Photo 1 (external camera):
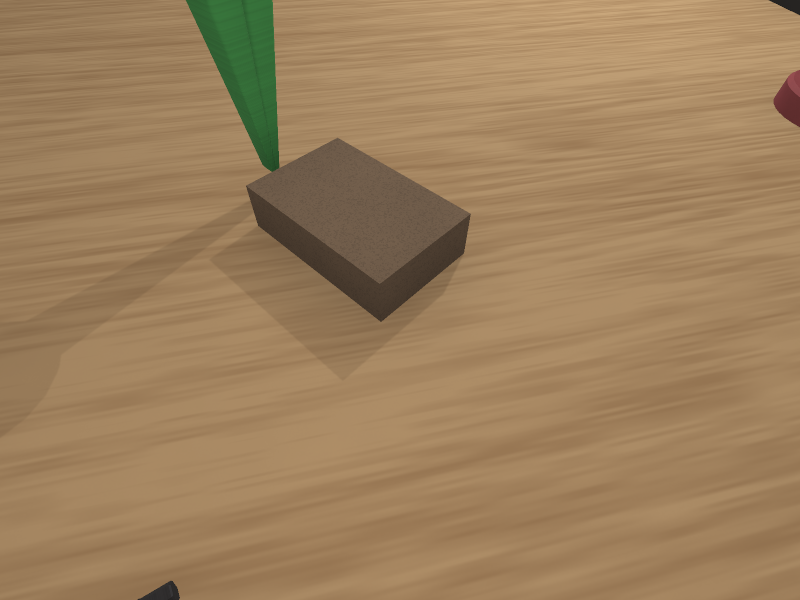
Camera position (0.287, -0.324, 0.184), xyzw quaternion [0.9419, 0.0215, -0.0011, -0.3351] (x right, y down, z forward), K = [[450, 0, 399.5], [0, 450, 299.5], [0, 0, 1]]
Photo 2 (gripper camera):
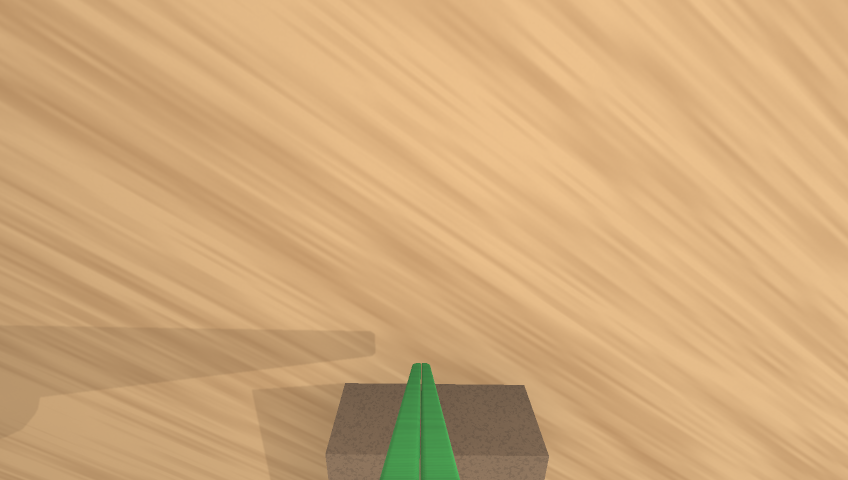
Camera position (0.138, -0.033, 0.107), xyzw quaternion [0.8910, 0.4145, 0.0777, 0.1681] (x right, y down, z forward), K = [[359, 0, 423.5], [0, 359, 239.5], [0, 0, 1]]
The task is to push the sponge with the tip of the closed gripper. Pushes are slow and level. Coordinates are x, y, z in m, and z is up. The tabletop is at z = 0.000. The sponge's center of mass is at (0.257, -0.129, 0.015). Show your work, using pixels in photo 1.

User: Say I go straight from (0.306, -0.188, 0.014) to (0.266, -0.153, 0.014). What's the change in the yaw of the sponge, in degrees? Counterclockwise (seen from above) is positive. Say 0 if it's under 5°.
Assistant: Center of mass: (357, 220)
Path: (446, 305) to (370, 252)
Looking along the push, its line passes 0.012 m left of the center of mass.
Pushing on the left turns it clockwise.
Answer: -6
